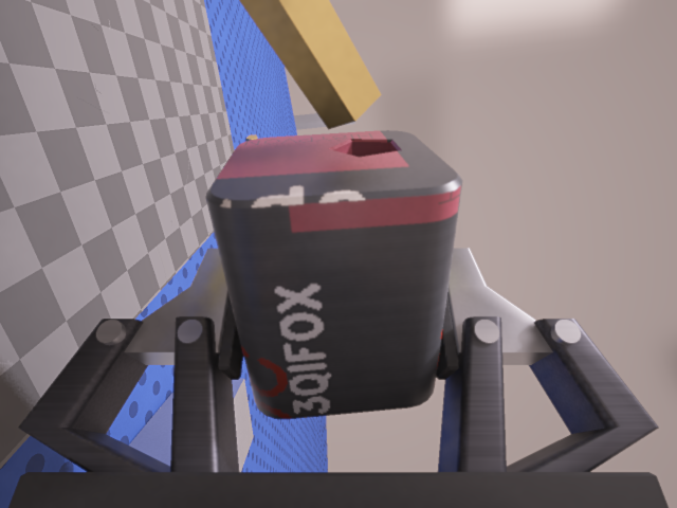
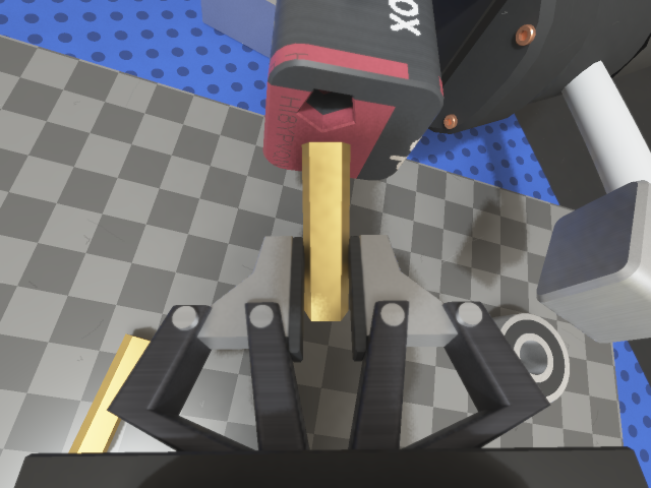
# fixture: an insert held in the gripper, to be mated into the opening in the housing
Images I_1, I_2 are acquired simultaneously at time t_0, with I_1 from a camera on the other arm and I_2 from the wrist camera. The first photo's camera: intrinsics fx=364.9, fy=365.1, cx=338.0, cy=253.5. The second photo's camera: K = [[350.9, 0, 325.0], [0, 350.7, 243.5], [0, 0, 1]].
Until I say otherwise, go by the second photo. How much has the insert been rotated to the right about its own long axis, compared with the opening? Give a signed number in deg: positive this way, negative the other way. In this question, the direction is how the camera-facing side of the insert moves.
-12

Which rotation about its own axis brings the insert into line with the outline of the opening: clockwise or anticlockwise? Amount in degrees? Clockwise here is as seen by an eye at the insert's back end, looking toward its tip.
12° clockwise

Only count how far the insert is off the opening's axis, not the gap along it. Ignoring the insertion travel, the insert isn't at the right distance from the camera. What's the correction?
Bring it closer to the camera.
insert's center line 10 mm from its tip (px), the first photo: (322, 59)
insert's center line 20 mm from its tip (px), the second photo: (326, 230)

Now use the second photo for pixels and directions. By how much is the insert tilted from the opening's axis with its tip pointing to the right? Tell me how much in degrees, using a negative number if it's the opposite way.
-2

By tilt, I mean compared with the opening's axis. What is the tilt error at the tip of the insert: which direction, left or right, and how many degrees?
Left, 2°
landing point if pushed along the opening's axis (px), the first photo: (354, 147)
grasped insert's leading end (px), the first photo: (353, 109)
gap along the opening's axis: 7.0 mm
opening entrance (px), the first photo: (366, 146)
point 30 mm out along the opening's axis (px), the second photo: (324, 233)
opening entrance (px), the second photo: (328, 111)
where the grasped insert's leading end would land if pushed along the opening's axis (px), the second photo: (326, 119)

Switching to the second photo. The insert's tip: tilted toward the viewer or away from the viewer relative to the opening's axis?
toward

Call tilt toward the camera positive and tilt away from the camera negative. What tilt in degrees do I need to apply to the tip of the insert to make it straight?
-33°
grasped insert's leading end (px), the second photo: (325, 144)
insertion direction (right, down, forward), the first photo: [0.04, 0.86, 0.51]
